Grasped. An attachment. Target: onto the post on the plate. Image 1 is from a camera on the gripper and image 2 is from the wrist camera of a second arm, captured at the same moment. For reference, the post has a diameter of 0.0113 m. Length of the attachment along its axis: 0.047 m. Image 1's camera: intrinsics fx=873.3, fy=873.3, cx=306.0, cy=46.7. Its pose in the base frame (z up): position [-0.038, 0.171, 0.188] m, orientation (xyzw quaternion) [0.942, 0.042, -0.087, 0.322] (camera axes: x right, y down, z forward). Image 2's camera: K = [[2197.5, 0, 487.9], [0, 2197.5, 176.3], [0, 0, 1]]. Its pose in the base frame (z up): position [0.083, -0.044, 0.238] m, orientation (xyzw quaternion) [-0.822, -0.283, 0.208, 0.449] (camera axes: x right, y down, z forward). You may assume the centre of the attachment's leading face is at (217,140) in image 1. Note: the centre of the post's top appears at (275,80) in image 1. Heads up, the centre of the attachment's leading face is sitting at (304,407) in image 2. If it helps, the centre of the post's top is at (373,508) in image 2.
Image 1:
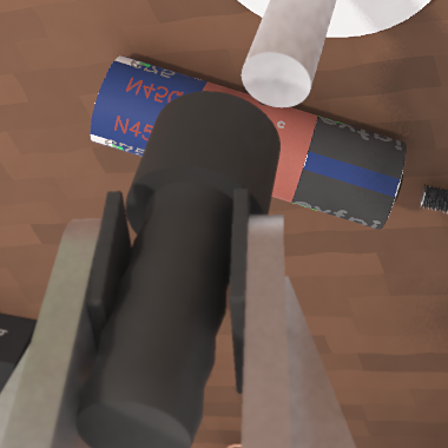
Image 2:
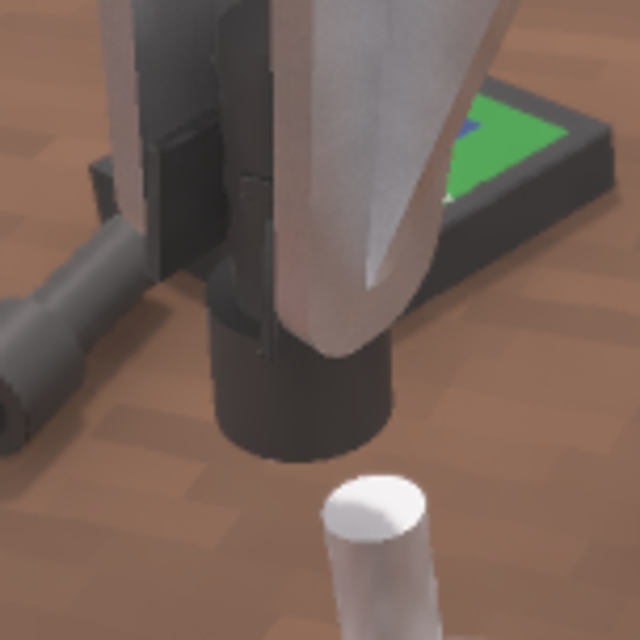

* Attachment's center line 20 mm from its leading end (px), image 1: (188,241)
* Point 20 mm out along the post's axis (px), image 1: (244,169)
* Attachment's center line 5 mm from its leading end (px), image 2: (302,370)
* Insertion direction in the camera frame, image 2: [0.09, 0.86, 0.51]
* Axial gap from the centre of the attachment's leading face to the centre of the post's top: 1.27 cm
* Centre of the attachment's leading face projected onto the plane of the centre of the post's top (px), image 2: (319,499)
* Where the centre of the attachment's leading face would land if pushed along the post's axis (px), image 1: (238,86)

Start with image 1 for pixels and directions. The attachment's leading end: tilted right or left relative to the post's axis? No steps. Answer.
Left

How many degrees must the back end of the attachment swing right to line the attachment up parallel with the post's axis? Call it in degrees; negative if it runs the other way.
-4

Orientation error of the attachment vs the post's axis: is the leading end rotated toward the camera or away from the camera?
Away

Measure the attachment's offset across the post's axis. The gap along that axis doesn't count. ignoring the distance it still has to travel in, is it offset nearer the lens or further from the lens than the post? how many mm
further from the lens, 4.0 mm

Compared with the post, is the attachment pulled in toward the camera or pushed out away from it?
Pushed out

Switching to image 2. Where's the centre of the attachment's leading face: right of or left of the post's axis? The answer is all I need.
Left

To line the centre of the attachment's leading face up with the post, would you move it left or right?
Right
